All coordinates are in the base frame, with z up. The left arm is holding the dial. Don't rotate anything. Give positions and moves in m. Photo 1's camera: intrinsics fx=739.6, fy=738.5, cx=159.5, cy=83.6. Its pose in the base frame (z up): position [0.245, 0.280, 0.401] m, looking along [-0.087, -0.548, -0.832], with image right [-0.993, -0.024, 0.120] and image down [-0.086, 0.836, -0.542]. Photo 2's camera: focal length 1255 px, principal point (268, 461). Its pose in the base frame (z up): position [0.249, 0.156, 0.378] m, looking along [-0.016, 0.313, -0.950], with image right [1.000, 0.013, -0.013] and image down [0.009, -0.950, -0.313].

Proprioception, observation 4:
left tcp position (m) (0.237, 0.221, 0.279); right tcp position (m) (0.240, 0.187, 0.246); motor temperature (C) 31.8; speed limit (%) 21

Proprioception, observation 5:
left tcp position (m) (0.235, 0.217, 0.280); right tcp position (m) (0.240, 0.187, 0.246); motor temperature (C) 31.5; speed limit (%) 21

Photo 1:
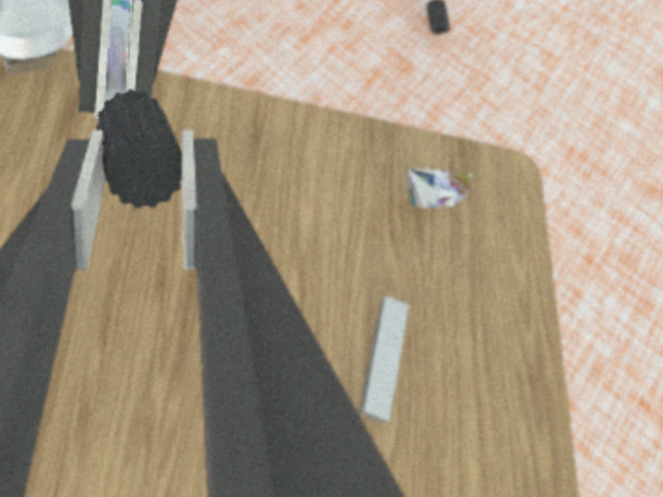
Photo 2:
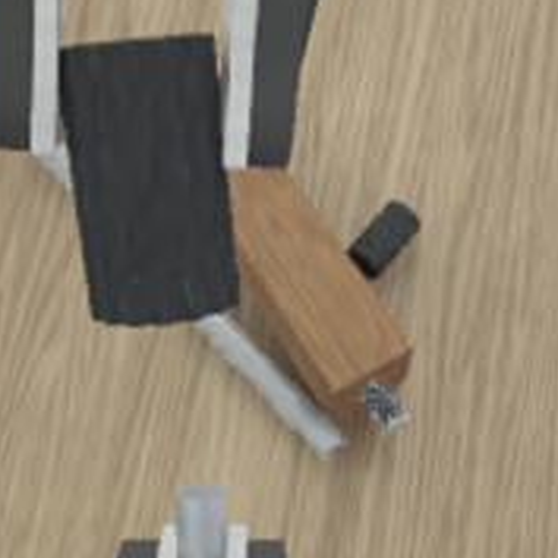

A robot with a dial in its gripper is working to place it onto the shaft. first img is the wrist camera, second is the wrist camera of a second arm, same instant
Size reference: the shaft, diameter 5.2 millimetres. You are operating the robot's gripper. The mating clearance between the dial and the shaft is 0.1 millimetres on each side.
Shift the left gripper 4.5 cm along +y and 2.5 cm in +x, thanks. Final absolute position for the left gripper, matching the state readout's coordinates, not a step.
(0.260, 0.262, 0.280)
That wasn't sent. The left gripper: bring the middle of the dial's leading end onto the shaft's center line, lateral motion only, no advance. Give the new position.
(0.238, 0.218, 0.278)
